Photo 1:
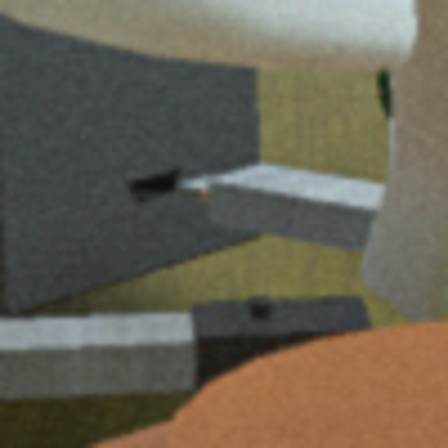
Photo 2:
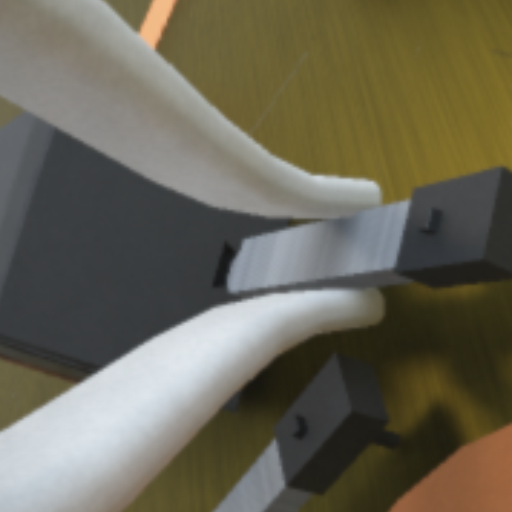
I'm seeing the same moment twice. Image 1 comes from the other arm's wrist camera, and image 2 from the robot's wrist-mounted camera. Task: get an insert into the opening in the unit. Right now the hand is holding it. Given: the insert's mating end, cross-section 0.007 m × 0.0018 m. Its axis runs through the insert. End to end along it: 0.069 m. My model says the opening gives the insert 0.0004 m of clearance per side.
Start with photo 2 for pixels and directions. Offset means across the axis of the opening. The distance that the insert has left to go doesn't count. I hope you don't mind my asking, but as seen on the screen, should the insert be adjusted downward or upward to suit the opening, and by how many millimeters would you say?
Upward, 1 mm
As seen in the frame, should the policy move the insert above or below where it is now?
Above
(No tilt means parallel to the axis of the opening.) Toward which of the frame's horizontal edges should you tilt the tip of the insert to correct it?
Toward the top edge
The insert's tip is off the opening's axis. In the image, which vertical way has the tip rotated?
Down
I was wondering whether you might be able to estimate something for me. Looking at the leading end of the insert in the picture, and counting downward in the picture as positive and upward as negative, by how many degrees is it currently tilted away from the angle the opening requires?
+3°
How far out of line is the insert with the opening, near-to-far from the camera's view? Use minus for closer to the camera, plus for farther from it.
-2 mm
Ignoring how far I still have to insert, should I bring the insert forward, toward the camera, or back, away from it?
I should bring it back.
